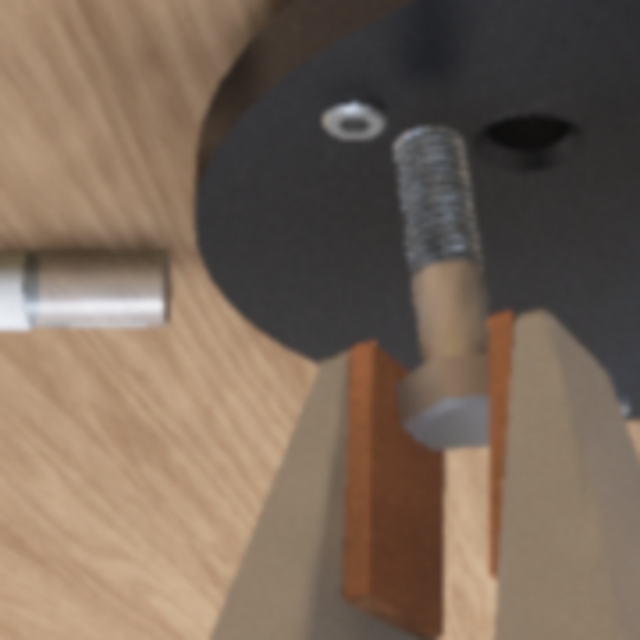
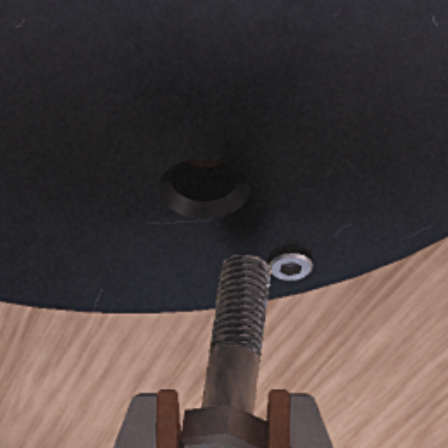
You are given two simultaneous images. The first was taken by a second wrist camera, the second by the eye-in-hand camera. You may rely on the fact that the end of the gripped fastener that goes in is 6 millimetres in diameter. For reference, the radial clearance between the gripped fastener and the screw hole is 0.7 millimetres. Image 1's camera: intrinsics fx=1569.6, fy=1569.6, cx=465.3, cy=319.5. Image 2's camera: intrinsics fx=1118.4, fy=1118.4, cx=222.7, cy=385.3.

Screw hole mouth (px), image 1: [528, 144]
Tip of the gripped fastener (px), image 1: [428, 143]
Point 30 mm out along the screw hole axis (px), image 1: [545, 468]
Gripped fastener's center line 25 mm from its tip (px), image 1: [468, 418]
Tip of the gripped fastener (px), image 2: [246, 267]
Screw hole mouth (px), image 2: [203, 189]
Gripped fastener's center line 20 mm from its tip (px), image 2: [227, 414]
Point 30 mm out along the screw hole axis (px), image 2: [201, 424]
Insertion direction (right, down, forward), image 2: [0.00, -0.86, 0.51]
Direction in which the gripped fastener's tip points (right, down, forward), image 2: [0.12, -0.86, 0.50]
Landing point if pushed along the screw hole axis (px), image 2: [246, 244]
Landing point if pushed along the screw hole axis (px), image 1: [427, 107]

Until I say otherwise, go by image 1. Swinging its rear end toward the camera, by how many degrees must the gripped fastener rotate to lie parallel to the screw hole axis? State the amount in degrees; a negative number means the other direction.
-3

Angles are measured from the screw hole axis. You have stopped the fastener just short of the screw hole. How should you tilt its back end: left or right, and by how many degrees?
Left, 6°

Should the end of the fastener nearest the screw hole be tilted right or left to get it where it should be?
right

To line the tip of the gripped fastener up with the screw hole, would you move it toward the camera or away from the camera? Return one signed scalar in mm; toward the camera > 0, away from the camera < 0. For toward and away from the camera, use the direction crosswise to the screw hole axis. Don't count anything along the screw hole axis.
-7

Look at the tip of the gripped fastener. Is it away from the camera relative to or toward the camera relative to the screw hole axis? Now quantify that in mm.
Toward, 7 mm

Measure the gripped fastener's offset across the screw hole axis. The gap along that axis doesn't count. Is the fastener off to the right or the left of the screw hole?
It's off to the left.

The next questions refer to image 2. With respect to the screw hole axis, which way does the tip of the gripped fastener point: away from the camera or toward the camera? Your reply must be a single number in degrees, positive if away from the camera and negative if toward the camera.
0

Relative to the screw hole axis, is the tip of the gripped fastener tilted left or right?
Right

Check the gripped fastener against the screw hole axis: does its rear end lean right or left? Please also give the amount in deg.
Left, 7°
